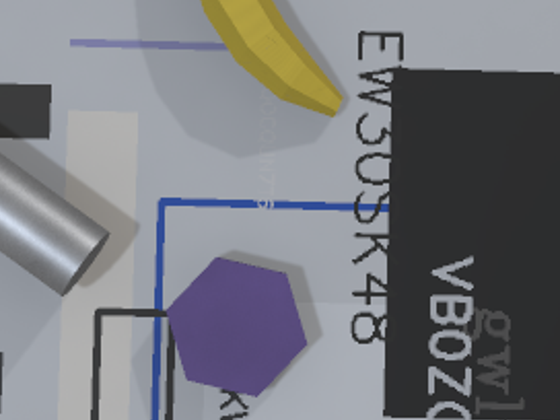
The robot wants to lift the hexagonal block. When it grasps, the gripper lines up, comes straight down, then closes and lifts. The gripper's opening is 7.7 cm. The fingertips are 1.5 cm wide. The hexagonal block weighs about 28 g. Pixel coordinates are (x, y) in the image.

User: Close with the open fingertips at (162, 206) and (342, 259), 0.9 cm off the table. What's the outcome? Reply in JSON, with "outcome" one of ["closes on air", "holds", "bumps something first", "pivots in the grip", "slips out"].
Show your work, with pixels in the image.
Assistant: Way in: clear.
Between the pads: nothing. They close 0.4 cm to the side of it.
Answer: {"outcome": "closes on air"}
